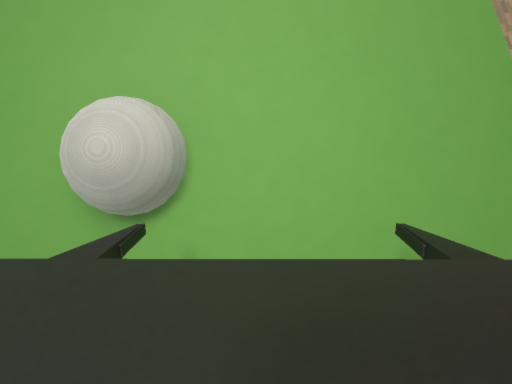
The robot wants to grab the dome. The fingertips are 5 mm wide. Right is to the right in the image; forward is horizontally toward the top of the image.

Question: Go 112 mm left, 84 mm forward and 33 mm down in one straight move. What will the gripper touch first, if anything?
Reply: The dome
